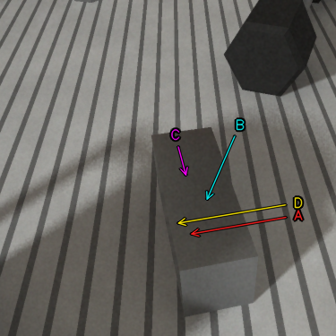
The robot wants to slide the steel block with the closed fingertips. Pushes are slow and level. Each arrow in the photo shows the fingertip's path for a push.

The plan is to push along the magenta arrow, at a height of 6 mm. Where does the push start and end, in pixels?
From (178, 146) to (185, 174)

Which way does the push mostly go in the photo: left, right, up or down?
down

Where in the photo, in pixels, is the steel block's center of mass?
(199, 213)

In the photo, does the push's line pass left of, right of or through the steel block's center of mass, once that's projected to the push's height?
Through it

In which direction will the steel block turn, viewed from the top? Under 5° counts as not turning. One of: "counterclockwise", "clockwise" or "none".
none
